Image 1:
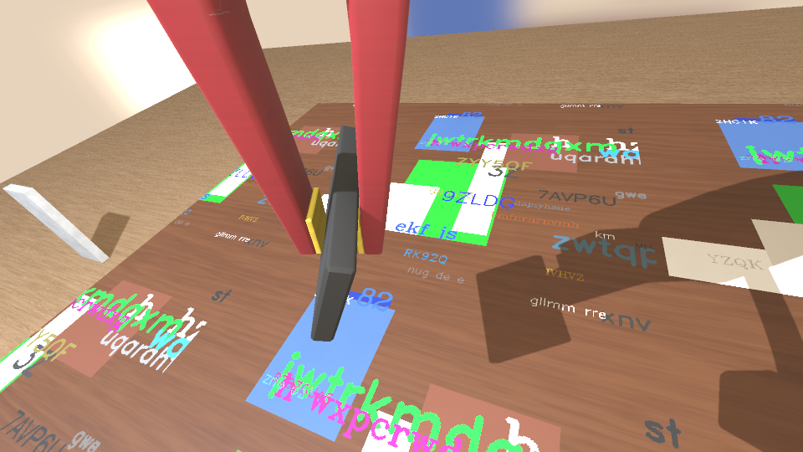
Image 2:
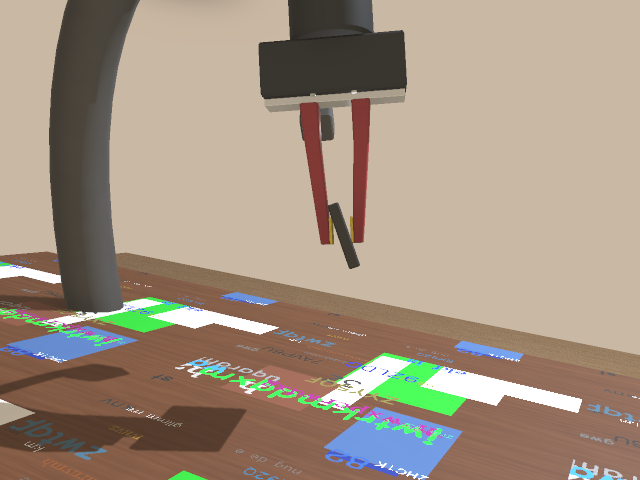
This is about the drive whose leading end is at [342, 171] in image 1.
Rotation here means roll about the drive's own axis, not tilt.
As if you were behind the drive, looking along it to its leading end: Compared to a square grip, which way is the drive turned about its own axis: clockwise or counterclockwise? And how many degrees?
Clockwise, 16.2°
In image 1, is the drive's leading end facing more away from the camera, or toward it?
Away
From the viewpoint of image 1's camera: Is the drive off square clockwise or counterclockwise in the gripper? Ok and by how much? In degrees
Clockwise, 16.2°
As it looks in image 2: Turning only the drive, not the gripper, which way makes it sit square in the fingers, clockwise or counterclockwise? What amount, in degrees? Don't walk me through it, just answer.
Clockwise, 16.2°
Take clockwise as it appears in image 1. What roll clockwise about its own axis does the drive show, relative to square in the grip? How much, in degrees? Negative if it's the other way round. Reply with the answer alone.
16.2
